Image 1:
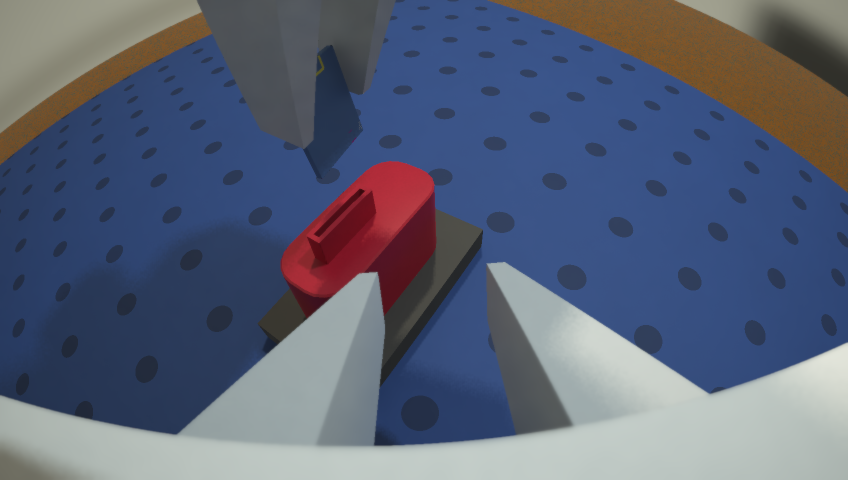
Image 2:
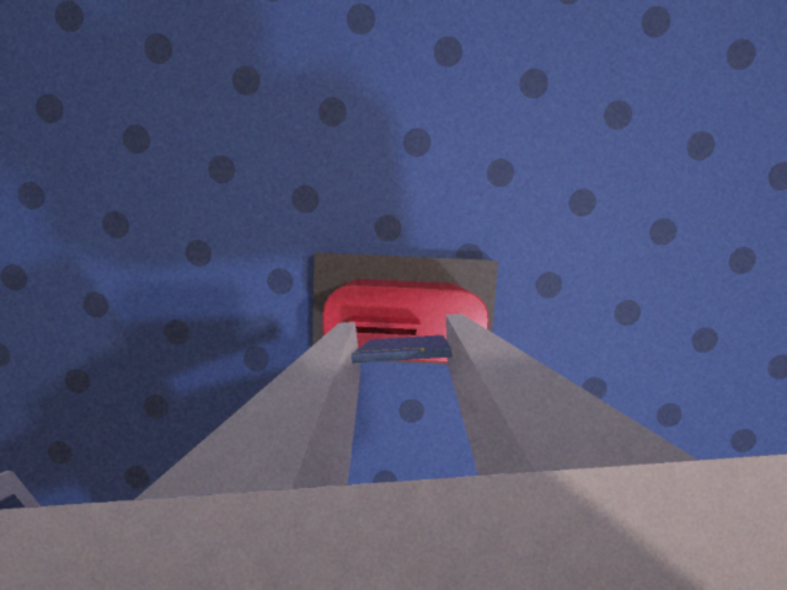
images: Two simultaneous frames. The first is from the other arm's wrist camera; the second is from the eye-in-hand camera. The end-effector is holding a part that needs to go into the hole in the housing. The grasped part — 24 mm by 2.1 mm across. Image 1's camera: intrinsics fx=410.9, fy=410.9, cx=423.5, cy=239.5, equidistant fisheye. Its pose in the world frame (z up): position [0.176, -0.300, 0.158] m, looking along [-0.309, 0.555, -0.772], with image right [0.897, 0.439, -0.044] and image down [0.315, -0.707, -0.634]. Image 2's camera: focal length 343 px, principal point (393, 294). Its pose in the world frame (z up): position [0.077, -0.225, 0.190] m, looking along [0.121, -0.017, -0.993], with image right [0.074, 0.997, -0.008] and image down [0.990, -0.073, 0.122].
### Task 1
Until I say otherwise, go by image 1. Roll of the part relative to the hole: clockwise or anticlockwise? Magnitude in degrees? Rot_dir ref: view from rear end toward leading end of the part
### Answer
anticlockwise, 7°

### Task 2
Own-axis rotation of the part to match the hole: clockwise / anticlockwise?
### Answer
clockwise

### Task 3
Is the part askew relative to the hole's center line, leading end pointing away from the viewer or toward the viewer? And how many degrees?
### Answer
toward, 3°

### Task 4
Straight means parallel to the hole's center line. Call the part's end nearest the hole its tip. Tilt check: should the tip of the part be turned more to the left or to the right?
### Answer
left

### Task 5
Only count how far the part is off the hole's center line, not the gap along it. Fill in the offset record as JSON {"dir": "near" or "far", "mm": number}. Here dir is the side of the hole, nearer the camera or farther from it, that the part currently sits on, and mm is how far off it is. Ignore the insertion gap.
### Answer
{"dir": "far", "mm": 6.2}

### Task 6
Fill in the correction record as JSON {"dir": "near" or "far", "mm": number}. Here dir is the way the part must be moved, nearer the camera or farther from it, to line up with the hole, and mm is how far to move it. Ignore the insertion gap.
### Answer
{"dir": "near", "mm": 6.2}
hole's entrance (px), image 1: (340, 211)
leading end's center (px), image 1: (341, 153)
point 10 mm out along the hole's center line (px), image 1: (334, 190)
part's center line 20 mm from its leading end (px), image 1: (319, 100)
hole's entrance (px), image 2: (384, 330)
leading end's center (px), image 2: (406, 340)
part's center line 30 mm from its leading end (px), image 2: (401, 354)
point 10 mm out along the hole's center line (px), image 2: (383, 337)
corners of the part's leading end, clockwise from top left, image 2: (370, 339), (443, 334), (443, 341), (371, 345)
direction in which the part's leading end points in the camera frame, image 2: [0.09, 0.01, 1.00]
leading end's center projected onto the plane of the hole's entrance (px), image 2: (405, 327)
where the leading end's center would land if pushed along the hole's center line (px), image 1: (351, 195)
